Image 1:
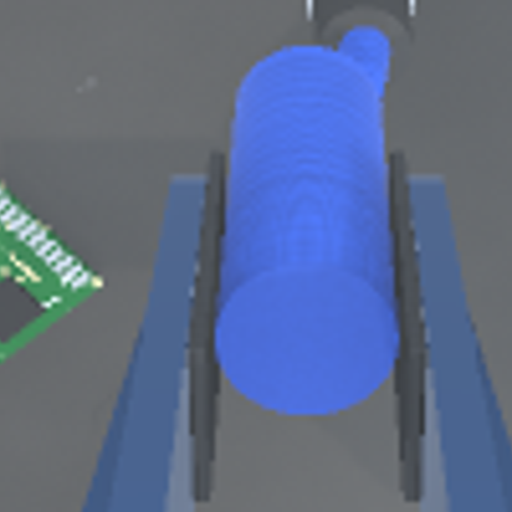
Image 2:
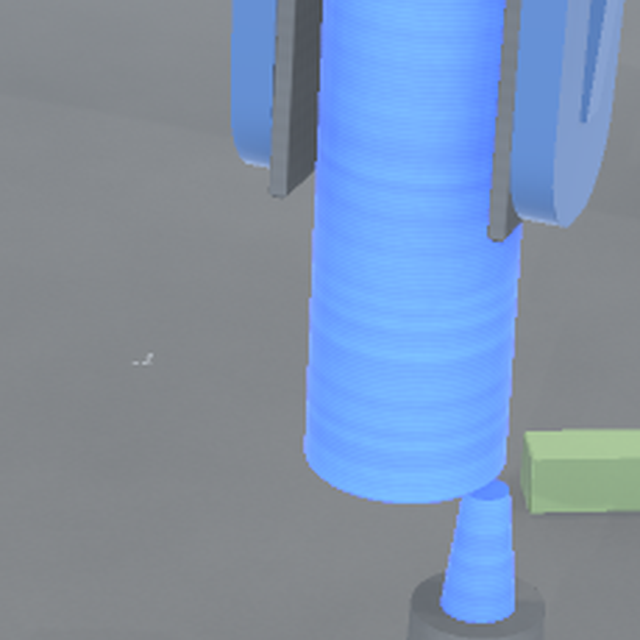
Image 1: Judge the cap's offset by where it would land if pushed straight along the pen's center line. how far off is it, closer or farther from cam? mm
farther, 1.2 mm
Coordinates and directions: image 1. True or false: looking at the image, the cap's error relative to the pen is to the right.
False
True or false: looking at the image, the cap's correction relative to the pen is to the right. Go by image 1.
True
